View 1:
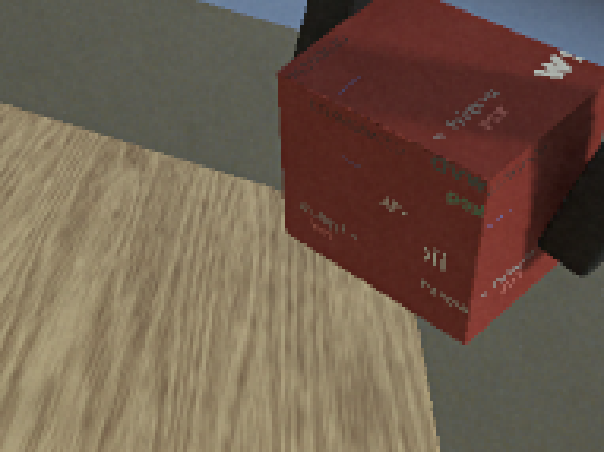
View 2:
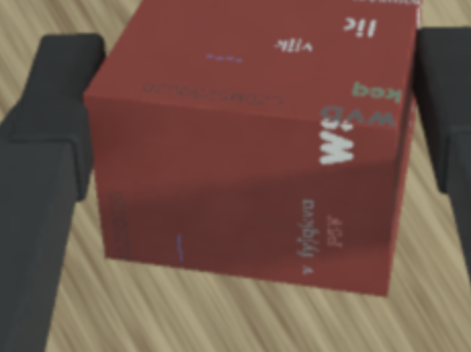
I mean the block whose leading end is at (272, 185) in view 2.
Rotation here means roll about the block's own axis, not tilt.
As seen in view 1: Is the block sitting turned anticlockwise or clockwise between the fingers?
Anticlockwise
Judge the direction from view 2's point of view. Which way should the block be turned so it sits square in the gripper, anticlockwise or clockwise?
Anticlockwise
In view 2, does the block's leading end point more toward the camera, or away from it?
Away
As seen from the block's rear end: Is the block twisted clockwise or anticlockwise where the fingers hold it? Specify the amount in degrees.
13° clockwise
